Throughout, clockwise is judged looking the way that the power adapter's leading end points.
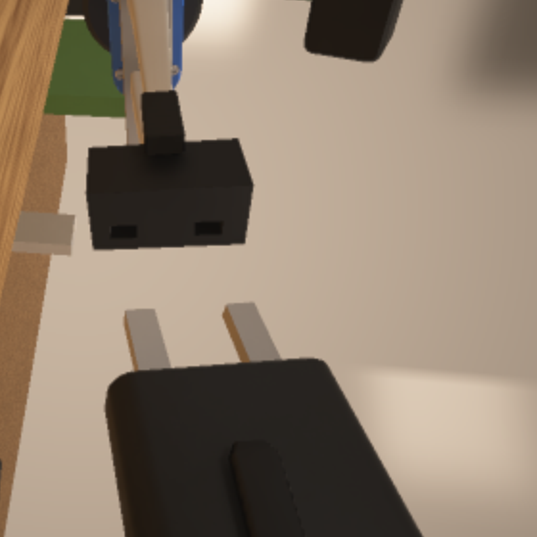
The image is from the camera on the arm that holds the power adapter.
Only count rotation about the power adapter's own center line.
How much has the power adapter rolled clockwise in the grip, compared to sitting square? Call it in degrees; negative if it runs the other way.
5
